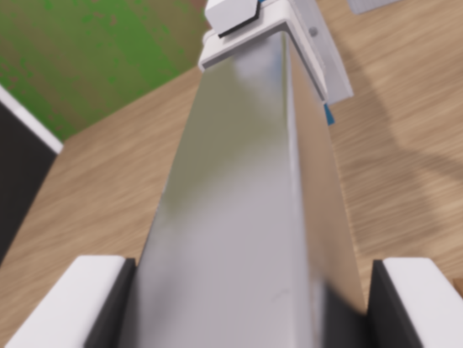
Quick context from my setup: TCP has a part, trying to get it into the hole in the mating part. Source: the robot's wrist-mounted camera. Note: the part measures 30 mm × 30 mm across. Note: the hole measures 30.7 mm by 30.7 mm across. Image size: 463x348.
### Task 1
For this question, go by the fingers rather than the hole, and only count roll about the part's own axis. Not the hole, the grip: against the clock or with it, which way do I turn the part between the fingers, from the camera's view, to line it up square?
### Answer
with

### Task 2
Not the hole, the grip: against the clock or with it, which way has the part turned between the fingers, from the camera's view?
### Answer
against

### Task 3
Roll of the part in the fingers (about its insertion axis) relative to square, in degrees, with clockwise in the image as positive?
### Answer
-28.6°
